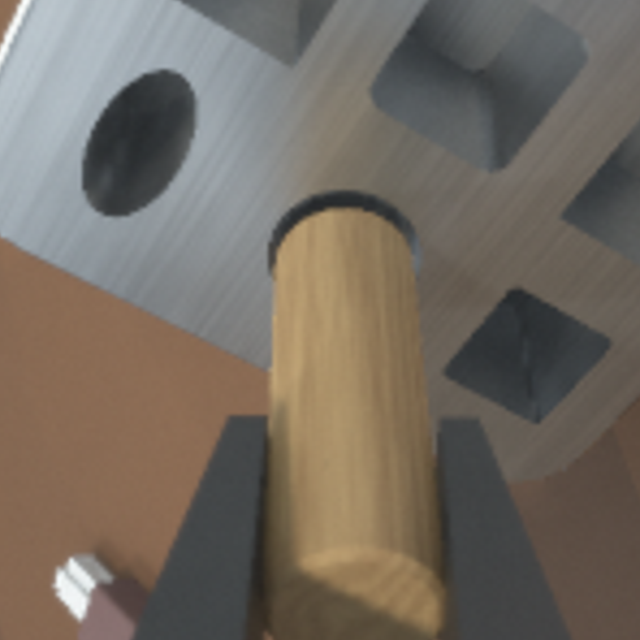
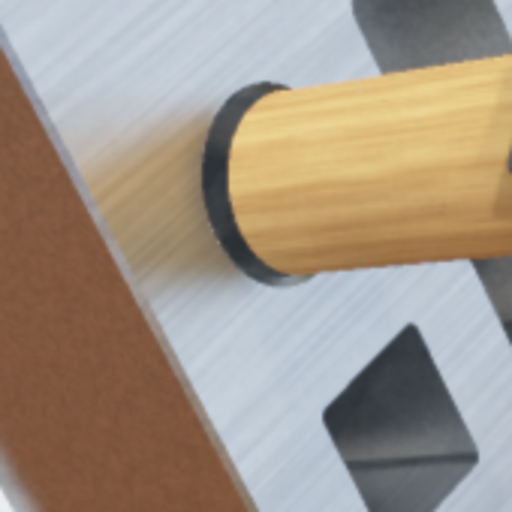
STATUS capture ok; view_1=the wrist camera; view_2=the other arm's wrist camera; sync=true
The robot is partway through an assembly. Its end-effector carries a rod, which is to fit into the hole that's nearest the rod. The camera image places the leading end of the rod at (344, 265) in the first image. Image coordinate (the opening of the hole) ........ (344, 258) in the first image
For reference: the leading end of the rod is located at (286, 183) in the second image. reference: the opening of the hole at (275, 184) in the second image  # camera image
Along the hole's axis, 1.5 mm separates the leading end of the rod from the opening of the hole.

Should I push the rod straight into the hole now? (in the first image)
Yes. It's lined up and straight, so slide it straight in.
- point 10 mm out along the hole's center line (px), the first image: (343, 300)
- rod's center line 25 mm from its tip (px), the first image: (347, 381)
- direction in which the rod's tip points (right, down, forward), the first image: [-0.02, -0.67, 0.74]
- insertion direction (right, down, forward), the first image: [0.01, -0.65, 0.76]
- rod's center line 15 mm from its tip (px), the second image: (400, 169)
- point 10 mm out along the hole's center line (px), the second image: (349, 172)
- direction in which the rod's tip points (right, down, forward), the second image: [-0.67, 0.00, 0.74]
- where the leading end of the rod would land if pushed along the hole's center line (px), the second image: (275, 185)
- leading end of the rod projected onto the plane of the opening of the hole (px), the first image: (344, 259)
